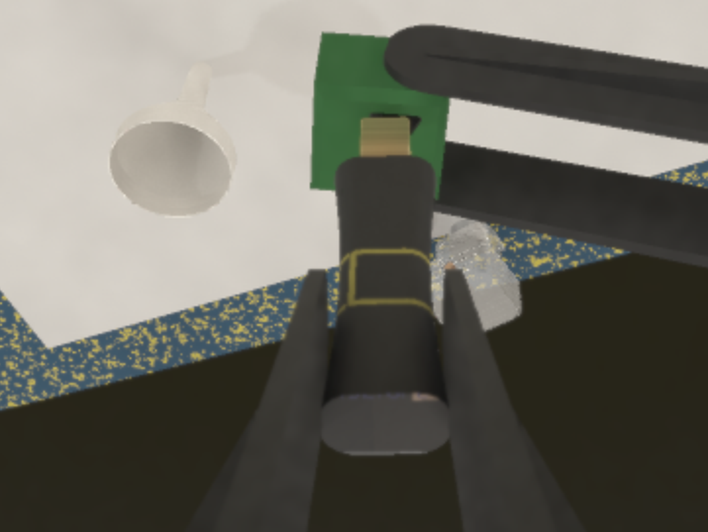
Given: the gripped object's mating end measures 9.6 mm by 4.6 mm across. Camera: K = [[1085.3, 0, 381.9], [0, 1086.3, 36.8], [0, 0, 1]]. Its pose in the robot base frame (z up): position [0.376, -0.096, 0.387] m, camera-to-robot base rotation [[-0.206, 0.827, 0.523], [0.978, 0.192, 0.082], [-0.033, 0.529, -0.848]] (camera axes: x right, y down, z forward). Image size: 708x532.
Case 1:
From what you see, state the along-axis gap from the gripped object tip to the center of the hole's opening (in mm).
1
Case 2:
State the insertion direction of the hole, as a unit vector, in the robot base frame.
[-0.05, 0.00, -1.00]
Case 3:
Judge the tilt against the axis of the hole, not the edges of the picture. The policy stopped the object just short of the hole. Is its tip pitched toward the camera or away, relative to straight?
Its tip is pitched away from the camera.
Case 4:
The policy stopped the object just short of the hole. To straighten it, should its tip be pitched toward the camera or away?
Its tip should be pitched toward the camera.
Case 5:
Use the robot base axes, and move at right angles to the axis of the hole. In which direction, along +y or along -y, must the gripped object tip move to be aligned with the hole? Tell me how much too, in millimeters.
2 mm +y
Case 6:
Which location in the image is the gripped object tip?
[385, 126]
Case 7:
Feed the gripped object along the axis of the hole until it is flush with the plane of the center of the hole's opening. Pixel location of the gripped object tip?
[385, 123]
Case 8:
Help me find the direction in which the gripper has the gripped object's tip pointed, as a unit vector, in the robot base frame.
[0.03, -0.03, -1.00]
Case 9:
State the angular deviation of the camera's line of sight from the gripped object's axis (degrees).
35
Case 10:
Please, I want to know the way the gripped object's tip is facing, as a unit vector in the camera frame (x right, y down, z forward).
[0.00, -0.51, 0.86]
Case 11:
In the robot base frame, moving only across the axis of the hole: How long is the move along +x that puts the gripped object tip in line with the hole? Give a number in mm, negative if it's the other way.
0
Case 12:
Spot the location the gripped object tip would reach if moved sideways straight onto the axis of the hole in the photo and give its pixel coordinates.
[394, 128]
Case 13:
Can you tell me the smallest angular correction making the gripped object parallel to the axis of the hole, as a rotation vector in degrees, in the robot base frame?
[1, 4, 0]
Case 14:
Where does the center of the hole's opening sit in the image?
[394, 125]
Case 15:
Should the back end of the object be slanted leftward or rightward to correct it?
It should be slanted leftward.
